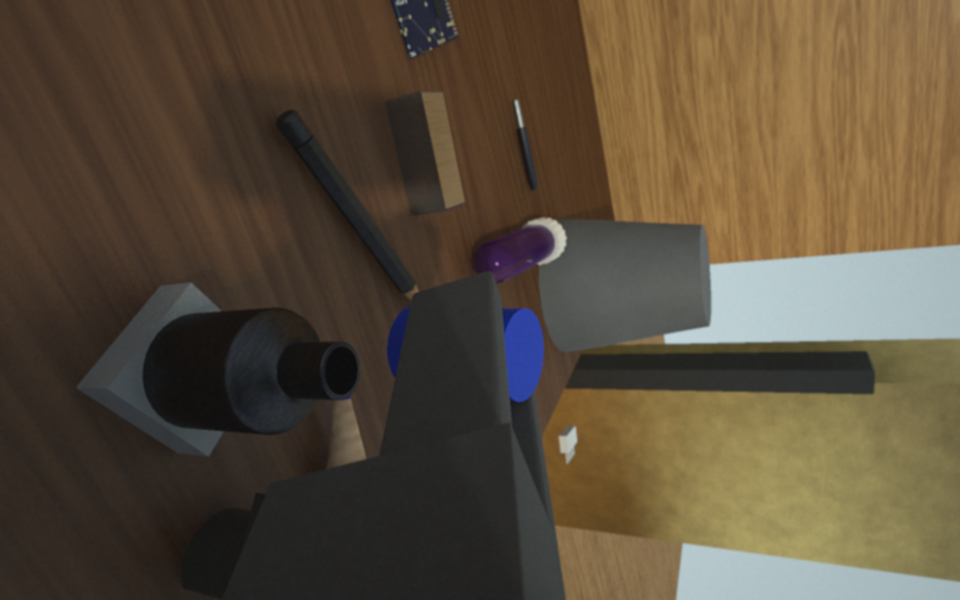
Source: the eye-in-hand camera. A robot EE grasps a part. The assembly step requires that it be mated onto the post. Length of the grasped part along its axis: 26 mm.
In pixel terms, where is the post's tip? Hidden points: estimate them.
x=341, y=370
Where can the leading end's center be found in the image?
x=413, y=346
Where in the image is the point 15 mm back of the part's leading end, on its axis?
x=472, y=350
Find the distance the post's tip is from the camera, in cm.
12.2 cm
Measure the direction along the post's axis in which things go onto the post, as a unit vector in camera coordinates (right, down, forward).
[-0.89, 0.06, 0.46]
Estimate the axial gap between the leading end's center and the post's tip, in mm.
13.7
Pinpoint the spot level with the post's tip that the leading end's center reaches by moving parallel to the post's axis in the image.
x=362, y=347
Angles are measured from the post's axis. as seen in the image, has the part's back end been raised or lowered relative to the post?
it's been lowered.
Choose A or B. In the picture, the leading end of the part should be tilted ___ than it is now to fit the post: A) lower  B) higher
A
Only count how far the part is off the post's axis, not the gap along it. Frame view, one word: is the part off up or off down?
up
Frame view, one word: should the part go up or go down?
down
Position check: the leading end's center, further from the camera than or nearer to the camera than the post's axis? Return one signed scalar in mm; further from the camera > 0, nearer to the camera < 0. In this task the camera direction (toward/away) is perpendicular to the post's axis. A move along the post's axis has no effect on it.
6.7
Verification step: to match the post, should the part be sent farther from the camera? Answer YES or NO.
NO
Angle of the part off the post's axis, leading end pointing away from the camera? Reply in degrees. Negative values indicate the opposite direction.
3.9
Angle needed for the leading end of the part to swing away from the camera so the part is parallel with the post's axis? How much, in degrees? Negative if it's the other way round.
-3.9
